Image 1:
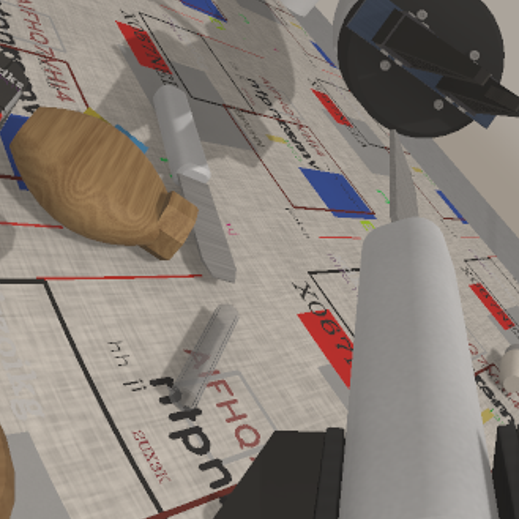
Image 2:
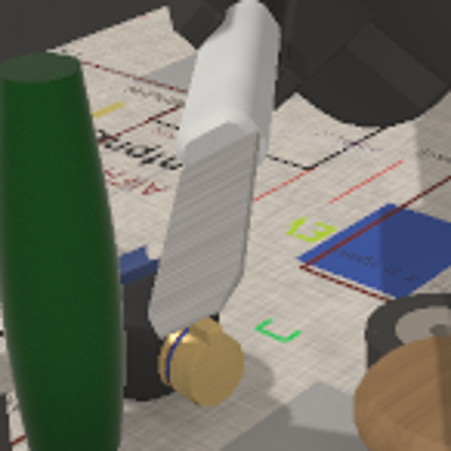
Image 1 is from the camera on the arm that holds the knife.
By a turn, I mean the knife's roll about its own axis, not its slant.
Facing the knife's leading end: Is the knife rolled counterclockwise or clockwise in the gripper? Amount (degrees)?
18 deg clockwise
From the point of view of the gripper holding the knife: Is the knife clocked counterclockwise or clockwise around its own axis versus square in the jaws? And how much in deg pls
18 deg counterclockwise
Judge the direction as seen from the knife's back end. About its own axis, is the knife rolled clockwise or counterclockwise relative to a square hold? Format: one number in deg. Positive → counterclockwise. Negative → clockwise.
18
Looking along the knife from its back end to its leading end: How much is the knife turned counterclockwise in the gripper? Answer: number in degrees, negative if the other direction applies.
18
